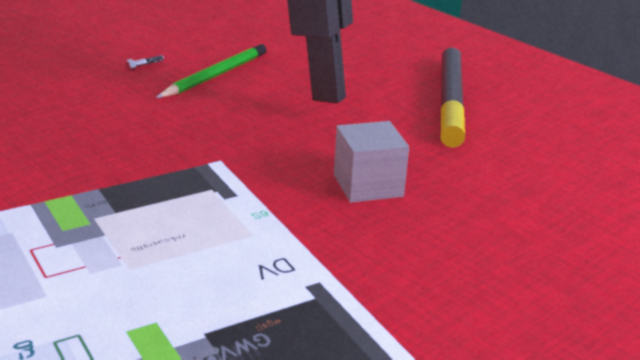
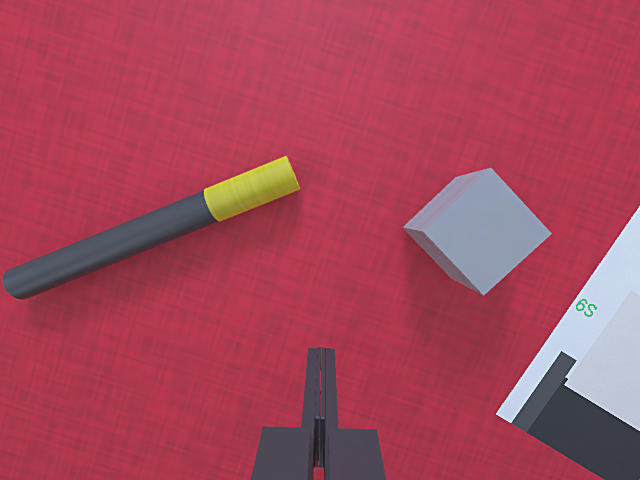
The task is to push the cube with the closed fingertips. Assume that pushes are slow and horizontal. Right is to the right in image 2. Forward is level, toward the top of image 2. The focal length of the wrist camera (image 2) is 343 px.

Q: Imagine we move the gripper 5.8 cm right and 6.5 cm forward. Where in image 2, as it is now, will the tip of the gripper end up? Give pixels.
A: [454, 222]

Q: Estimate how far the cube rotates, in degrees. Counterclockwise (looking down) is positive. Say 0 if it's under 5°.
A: -41

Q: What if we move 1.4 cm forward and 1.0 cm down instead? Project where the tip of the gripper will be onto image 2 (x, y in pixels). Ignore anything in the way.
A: [321, 328]

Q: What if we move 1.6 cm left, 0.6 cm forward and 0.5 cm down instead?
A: [286, 348]

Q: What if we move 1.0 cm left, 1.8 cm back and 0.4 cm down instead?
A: [300, 399]

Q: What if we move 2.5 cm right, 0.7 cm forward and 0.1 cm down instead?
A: [376, 350]
